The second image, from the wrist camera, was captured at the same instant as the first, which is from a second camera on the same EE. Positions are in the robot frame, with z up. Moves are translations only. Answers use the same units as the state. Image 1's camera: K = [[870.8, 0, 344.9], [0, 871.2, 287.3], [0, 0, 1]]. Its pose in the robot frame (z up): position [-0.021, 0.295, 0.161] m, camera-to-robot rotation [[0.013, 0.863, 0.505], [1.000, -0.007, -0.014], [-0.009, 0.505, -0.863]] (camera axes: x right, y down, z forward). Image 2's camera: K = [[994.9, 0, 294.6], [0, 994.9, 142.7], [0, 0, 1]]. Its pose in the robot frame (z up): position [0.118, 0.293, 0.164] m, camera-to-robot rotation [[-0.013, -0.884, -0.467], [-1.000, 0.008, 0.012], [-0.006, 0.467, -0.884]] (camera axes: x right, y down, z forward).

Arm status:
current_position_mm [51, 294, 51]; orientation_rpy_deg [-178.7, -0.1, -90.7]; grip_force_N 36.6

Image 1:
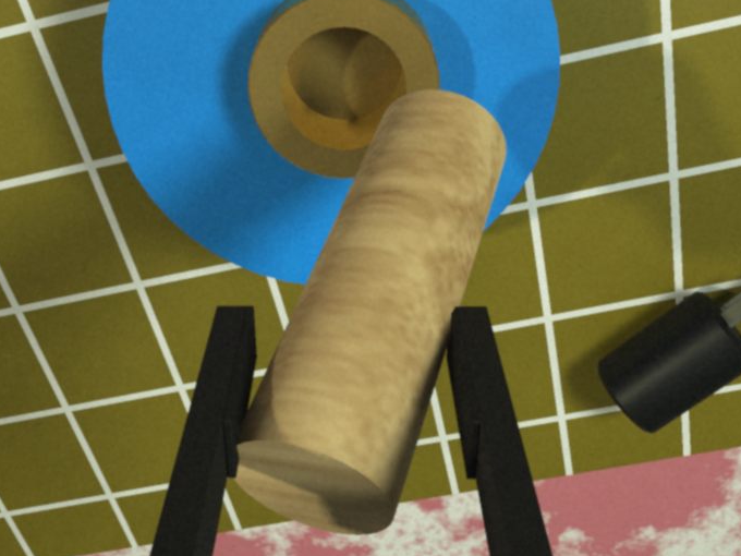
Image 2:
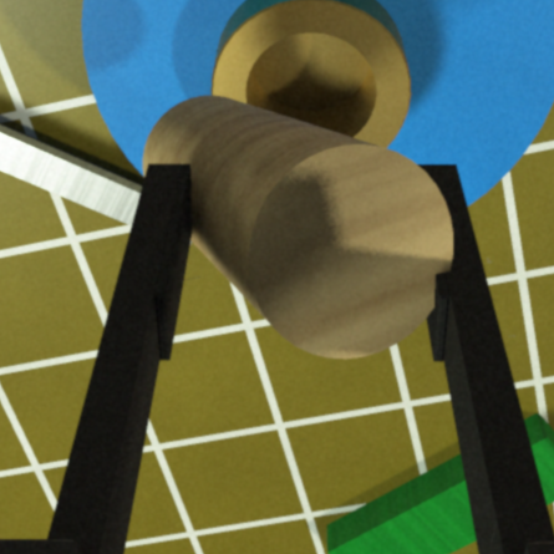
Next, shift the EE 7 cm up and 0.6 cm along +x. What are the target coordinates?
[57, 294, 121]
